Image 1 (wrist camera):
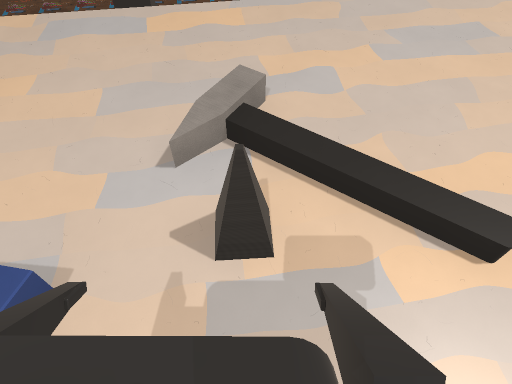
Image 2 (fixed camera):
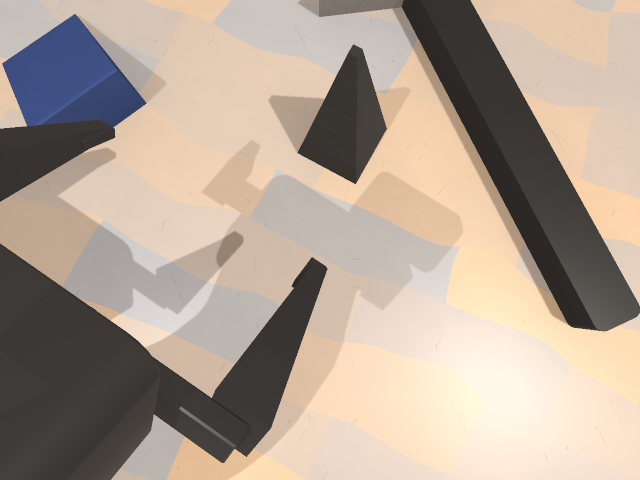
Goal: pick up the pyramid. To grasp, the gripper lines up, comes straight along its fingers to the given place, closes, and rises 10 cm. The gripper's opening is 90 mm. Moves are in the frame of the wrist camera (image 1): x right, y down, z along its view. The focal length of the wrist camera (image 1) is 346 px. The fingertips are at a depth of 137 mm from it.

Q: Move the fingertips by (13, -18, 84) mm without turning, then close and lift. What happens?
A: The fingers miss it, and close on air.
